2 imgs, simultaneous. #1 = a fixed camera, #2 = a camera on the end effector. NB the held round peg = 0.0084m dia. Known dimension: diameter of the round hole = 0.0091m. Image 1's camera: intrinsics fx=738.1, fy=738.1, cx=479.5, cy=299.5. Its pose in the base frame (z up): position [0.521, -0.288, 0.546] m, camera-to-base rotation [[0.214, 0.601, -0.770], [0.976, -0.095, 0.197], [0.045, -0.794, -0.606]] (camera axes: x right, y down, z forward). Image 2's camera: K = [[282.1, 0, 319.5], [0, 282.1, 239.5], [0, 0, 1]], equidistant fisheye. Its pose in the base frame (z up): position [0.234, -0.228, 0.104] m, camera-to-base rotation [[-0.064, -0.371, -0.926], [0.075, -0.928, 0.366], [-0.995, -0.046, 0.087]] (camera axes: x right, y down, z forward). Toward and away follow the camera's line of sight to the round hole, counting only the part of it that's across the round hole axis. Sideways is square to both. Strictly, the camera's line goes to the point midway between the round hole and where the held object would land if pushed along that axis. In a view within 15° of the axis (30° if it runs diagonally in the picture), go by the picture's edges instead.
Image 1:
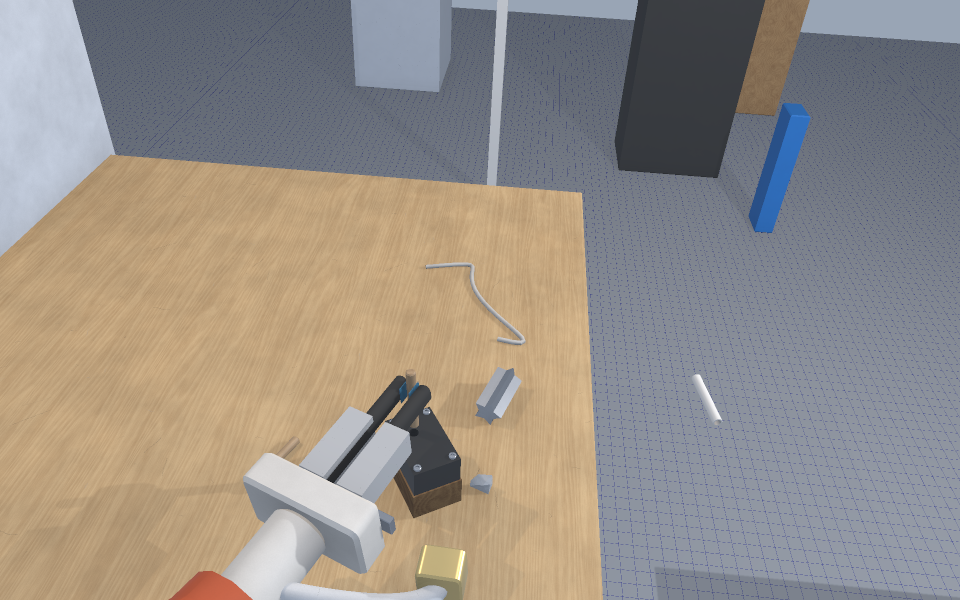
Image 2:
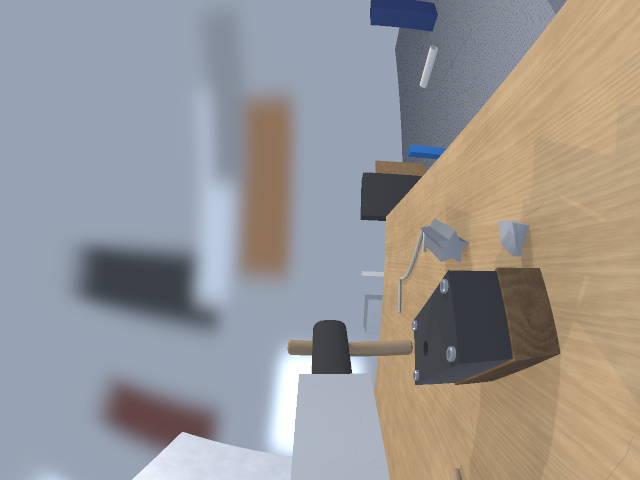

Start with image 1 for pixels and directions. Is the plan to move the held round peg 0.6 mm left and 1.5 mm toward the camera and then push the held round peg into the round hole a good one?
Not yet. Swing the held round peg's tail end 2 degrees right and 4 degrees away from the camera, pivoting on its tip. Then make that move, and push it straight in.
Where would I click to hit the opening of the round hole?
(413, 432)
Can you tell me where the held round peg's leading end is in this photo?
(414, 424)
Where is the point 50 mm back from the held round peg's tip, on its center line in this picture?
(411, 386)
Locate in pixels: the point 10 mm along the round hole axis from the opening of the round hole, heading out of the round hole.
(413, 424)
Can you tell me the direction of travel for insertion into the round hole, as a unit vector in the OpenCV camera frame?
[-0.04, 0.79, 0.61]
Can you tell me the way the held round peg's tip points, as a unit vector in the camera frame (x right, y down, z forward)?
[-0.01, 0.75, 0.66]
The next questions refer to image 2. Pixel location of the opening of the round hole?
(425, 348)
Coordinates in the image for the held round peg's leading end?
(411, 347)
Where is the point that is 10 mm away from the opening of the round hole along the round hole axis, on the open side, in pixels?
(408, 348)
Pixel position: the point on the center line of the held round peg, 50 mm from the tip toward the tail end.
(321, 348)
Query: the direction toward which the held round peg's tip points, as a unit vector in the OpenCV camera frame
[1.00, 0.02, -0.02]
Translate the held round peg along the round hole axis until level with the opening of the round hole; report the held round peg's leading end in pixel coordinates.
(424, 347)
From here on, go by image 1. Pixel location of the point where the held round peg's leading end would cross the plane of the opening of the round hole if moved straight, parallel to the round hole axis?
(414, 431)
